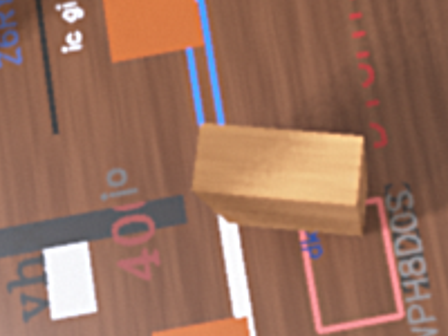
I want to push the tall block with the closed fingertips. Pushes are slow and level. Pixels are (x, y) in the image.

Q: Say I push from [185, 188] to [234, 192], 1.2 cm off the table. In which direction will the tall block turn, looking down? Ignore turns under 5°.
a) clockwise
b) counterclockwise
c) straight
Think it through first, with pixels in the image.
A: In the image, it goes mostly right.
The center of mass is at [289, 184]. Projected to the push's height, it's at [295, 197].
The push's line passes through the center of mass.
Pushing right, through the center of mass, slides it with almost no turn.
Answer: c
